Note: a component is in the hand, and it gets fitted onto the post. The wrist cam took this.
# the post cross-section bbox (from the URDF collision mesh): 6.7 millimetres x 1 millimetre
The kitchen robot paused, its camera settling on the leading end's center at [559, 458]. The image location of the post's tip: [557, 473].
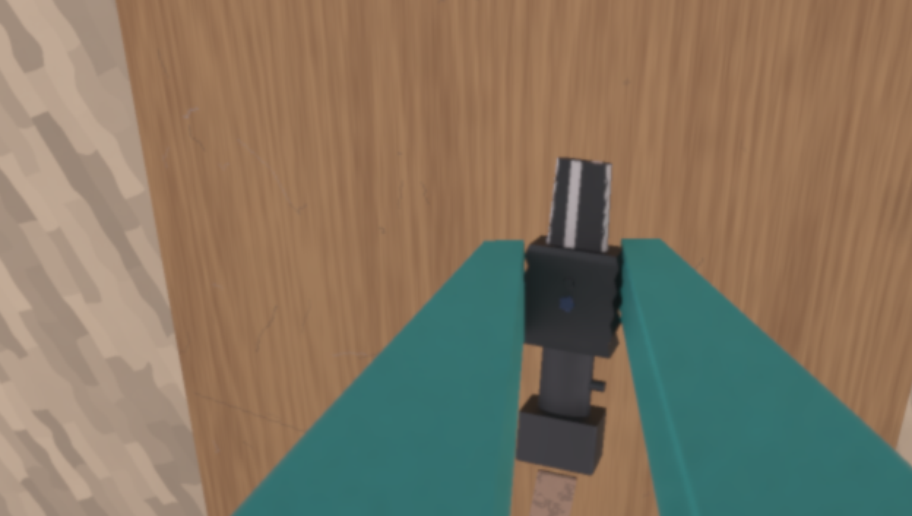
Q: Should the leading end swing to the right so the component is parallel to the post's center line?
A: No

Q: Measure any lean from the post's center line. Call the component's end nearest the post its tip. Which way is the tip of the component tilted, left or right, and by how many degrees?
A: Right, 6 degrees

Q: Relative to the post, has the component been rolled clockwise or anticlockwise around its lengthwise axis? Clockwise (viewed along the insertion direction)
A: Clockwise

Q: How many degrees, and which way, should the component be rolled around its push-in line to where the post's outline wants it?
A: 9° counterclockwise.

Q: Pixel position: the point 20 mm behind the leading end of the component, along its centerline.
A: [569, 343]

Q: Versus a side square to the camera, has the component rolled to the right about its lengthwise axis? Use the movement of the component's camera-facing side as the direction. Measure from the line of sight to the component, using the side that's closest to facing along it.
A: No

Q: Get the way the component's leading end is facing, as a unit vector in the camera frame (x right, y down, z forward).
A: [-0.08, 0.98, 0.16]

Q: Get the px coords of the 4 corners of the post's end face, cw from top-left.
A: [538, 467], [577, 476], [576, 479], [537, 471]

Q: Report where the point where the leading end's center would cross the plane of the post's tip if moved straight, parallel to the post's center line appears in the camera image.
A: [555, 477]

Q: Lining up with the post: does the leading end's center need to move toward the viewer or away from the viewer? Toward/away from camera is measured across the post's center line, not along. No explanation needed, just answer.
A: Away

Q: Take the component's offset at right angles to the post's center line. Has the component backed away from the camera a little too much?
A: No

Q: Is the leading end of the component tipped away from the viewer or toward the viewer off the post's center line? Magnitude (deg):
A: 3° toward

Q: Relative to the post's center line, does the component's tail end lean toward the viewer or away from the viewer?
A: Away

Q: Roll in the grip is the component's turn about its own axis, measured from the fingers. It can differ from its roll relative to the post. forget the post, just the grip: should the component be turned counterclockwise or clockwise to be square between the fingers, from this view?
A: counterclockwise

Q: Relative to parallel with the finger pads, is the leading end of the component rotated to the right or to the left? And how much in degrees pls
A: 5° left

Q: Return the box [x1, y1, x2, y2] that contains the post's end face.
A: [537, 467, 577, 479]

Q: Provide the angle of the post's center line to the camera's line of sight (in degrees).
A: 58
